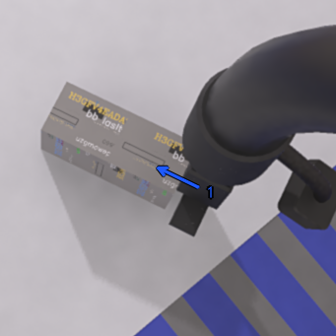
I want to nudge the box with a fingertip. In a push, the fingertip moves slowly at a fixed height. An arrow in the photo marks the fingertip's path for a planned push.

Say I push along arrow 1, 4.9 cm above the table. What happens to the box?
It slides along with almost no turn.
